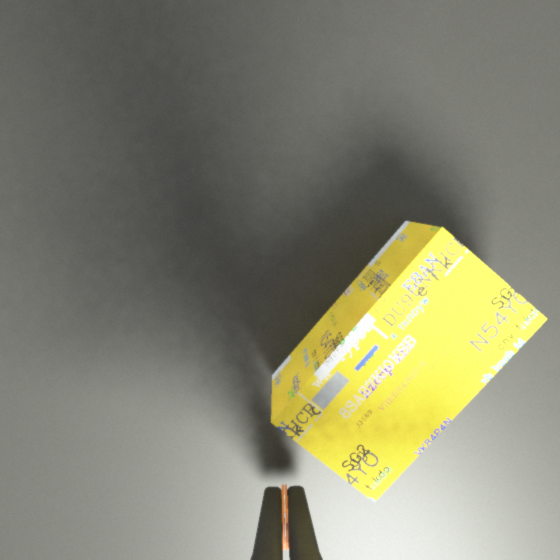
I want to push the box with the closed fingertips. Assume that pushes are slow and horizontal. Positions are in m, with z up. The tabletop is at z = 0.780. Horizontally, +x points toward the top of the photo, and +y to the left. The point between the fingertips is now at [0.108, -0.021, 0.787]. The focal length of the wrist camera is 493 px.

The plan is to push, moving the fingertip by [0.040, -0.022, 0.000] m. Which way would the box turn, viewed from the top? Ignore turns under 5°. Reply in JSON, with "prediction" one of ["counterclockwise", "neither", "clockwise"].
{"prediction": "neither"}
